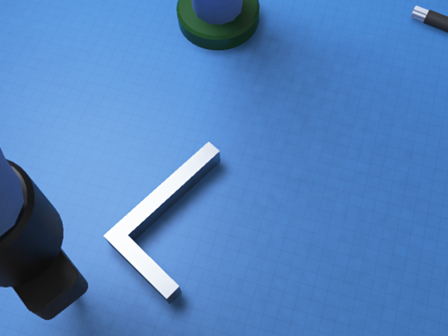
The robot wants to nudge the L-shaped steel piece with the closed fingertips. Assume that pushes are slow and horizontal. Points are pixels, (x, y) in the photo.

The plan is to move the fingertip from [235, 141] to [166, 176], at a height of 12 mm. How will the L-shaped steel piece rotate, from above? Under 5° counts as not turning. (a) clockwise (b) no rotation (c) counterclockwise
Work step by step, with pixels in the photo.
In the photo, it goes mostly left.
The center of mass is at [159, 220].
The push's line passes above the center of mass.
Pushing left, above the center of mass, turns it counterclockwise.
Answer: c
